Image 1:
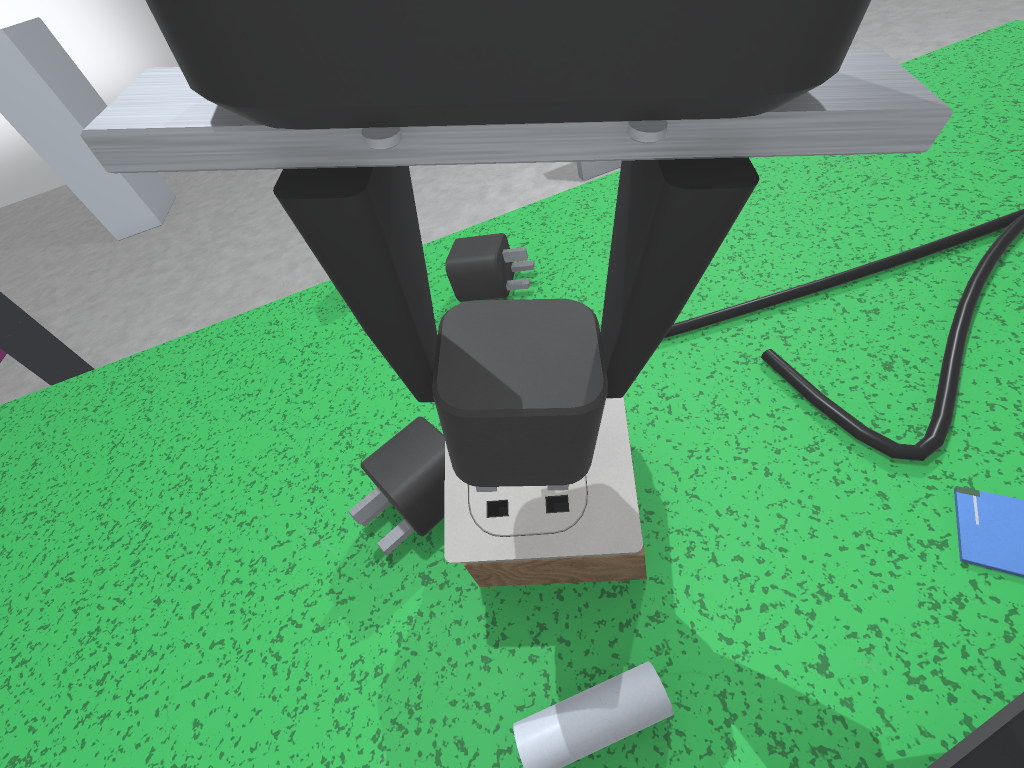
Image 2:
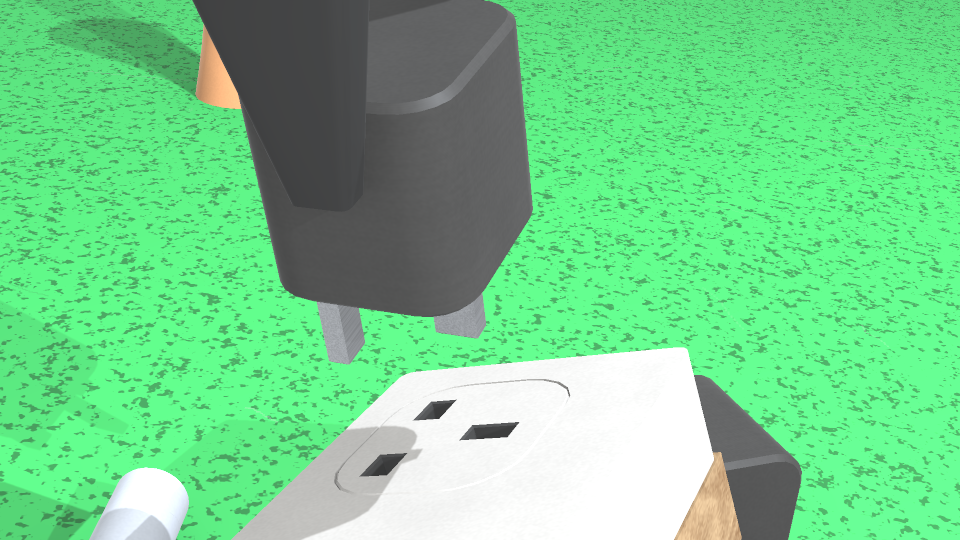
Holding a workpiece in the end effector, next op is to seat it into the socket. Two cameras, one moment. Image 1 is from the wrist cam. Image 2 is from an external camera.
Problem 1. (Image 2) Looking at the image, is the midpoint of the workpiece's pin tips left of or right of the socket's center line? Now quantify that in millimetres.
right, 0.3 mm
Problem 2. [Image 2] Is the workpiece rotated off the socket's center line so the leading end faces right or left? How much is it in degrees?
left, 7°
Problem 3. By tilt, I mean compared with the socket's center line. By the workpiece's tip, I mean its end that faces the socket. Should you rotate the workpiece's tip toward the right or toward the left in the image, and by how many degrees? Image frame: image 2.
Toward the right, 7°
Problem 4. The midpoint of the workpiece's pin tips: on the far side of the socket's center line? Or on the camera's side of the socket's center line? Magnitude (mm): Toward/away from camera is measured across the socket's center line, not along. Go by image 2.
camera's side, 4.6 mm
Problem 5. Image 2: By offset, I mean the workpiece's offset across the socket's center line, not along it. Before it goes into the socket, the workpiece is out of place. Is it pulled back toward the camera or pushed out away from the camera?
Pulled back
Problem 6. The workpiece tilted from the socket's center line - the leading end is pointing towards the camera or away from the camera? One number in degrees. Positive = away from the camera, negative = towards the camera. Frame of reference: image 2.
19
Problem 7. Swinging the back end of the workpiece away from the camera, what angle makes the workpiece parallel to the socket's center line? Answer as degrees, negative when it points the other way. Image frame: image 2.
19
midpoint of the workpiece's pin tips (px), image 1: (521,458)
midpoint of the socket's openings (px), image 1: (525,480)
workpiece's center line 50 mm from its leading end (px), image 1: (519,360)
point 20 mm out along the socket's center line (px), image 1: (513,469)
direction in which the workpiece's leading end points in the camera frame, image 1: [0.02, 0.59, 0.81]
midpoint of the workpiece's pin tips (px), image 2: (422,324)
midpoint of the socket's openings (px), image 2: (453,433)
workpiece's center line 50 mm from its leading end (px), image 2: (382,67)
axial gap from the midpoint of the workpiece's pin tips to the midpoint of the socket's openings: 23.5 mm
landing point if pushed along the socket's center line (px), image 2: (458,442)
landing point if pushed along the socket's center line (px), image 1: (535,471)
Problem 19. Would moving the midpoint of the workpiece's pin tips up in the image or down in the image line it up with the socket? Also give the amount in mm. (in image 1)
down, 2.9 mm
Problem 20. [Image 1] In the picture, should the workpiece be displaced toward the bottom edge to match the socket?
Yes
